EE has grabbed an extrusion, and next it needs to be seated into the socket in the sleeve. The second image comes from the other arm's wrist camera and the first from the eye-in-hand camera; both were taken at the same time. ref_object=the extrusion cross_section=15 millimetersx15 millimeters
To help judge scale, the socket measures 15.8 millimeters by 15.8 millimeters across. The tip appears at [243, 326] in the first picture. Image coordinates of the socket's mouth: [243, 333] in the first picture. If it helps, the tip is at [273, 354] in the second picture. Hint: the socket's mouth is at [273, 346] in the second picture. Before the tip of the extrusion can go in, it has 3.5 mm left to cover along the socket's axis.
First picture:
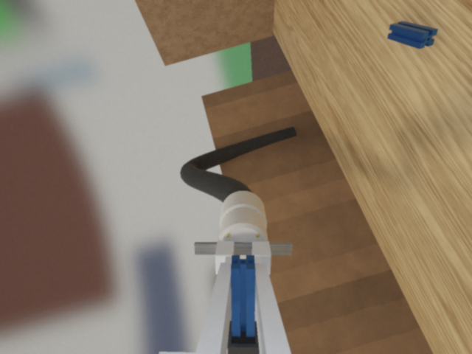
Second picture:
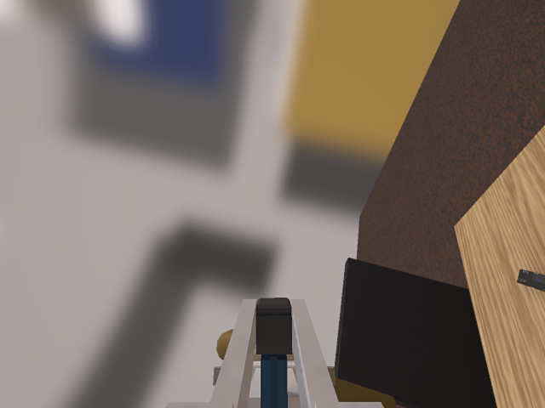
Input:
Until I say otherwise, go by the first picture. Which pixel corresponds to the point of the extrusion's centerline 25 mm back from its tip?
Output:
[243, 295]

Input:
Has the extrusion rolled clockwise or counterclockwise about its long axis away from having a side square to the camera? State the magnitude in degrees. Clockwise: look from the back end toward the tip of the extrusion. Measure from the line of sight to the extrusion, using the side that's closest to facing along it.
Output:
0°

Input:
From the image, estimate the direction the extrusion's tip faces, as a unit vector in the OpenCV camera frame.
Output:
[0.01, 0.97, 0.24]

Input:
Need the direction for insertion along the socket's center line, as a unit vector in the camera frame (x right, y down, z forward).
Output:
[0.01, 0.97, 0.24]

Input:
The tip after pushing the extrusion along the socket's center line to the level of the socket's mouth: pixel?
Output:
[243, 331]

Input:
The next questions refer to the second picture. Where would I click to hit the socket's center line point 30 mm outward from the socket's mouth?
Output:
[274, 400]

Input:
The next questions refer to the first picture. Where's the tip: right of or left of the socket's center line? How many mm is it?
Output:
0.0 mm

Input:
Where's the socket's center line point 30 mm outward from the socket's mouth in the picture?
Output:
[243, 295]

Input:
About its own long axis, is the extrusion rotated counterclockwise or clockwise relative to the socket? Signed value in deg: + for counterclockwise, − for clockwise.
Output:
0

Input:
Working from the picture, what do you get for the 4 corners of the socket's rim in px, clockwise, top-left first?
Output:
[232, 323], [254, 323], [255, 344], [231, 343]

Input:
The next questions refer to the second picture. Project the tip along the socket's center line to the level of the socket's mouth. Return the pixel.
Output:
[273, 348]

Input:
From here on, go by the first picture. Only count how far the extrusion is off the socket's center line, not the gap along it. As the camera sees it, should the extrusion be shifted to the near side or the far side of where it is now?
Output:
the near side

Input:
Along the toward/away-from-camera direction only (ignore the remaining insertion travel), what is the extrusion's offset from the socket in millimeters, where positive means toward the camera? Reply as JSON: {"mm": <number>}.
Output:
{"mm": -1.8}

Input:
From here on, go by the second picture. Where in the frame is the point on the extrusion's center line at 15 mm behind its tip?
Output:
[274, 381]
